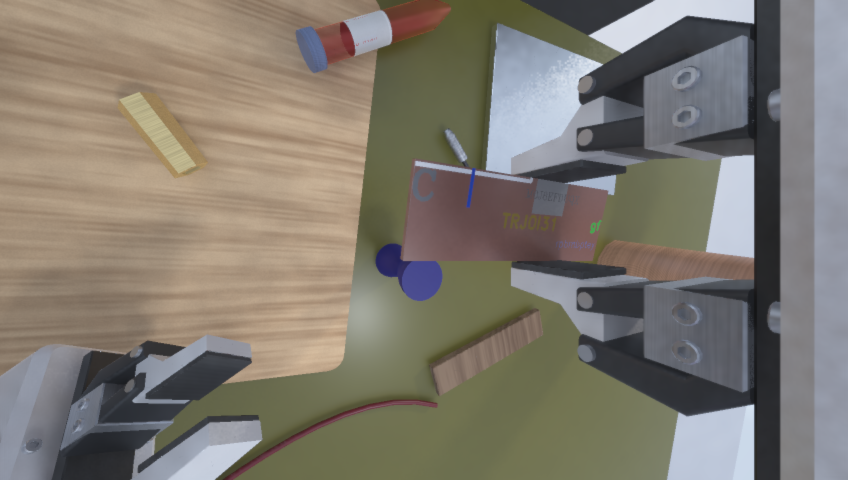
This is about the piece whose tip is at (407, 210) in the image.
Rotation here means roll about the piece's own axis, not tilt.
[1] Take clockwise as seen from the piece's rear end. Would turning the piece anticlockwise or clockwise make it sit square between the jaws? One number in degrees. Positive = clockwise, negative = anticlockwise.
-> 11
